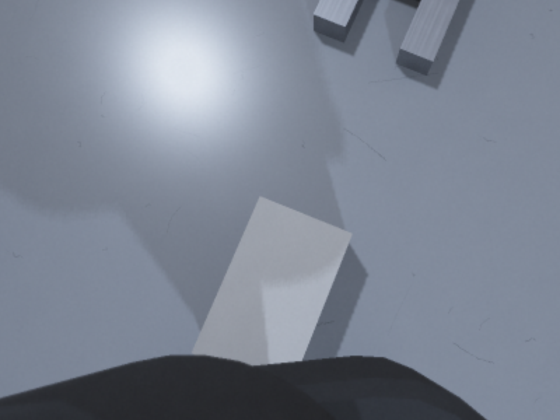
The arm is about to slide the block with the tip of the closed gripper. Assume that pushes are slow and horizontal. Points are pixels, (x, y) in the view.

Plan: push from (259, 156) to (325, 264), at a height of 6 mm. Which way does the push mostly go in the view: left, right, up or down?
down

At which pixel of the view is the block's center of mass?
(276, 293)

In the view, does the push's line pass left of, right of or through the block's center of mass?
Right of it

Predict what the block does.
It slides, and turns clockwise by about 25° (seen from above).
